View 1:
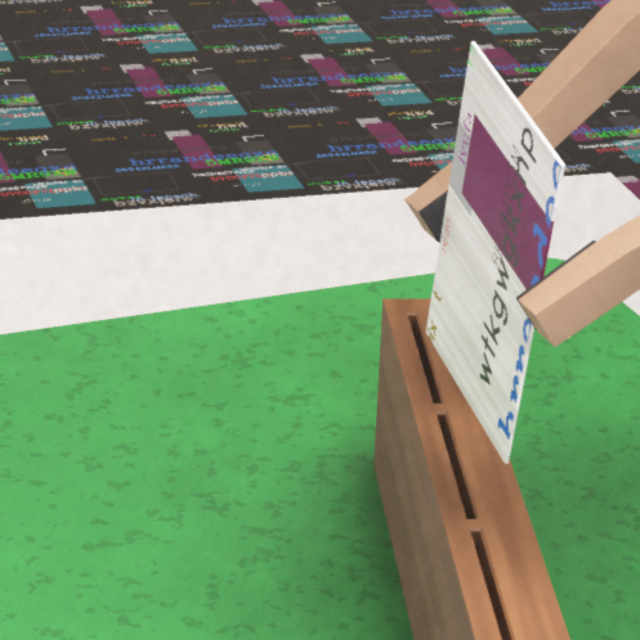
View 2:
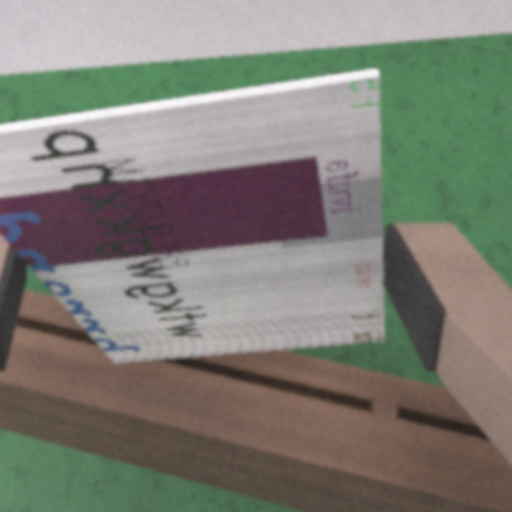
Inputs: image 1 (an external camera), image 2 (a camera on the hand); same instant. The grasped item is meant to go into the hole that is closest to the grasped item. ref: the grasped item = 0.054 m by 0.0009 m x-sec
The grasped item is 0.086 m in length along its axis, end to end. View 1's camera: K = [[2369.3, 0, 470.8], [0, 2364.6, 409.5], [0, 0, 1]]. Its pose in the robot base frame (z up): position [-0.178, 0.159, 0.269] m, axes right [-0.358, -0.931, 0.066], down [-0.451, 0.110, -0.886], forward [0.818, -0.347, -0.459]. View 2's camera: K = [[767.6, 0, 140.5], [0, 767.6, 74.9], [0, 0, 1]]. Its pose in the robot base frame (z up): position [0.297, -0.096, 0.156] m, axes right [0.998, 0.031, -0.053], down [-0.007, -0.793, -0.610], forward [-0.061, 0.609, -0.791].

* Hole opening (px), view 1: x=455, y=462
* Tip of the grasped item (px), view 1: x=465, y=396
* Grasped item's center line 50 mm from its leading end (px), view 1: x=494, y=231
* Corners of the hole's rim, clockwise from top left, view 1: x=436, y=412, x=445, y=412, x=476, y=517, x=467, y=517
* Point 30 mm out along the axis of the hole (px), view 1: x=463, y=357
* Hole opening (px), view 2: x=243, y=374
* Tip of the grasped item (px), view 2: x=244, y=350
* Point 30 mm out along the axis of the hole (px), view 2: x=252, y=326
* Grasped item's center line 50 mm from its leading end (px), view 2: x=196, y=242
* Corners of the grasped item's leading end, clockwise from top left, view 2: x=121, y=358, x=376, y=337, x=377, y=341, x=121, y=362
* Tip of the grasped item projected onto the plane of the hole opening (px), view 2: x=240, y=379
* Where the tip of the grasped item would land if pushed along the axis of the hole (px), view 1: x=460, y=463
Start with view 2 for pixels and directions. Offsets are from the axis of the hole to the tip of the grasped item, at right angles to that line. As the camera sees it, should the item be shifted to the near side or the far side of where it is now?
the far side
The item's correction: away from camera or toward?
Away from the camera.
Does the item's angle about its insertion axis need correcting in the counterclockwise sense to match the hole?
No.
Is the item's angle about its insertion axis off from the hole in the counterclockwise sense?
Yes.
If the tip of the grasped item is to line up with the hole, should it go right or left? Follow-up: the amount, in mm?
Right, 1 mm
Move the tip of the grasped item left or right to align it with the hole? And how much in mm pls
Right, 1 mm
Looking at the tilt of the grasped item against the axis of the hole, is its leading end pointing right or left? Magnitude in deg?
Right, 11°
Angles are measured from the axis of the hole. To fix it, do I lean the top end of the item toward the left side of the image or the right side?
Right side
